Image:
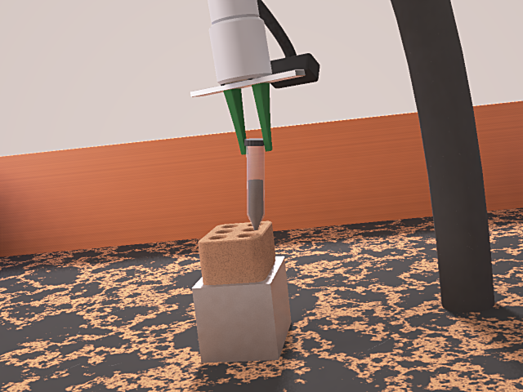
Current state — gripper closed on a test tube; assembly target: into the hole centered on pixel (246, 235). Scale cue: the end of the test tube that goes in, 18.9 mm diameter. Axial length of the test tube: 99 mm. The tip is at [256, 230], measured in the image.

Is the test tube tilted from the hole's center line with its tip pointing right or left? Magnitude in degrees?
left, 6°
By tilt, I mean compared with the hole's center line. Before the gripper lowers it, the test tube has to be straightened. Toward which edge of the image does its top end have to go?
Left
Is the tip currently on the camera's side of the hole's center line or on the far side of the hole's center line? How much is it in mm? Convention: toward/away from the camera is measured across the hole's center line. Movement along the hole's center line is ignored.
Unclear from this view: probably between 10.0 mm to the camera's side and 14.0 mm to the far side. I'd look again from closer, or from another side.
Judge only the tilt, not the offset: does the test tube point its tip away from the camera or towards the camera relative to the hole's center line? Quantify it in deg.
away, 3°
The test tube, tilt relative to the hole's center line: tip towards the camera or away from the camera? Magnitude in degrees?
away, 3°
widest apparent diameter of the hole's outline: 18 px
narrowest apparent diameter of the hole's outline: 3 px
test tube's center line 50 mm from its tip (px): [255, 184]
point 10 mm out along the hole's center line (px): [245, 226]
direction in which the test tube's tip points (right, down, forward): [0.01, 0.98, 0.17]
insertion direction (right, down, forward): [0.11, 0.99, 0.13]
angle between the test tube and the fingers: 9°
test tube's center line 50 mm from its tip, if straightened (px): [251, 184]
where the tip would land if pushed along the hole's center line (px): [256, 232]
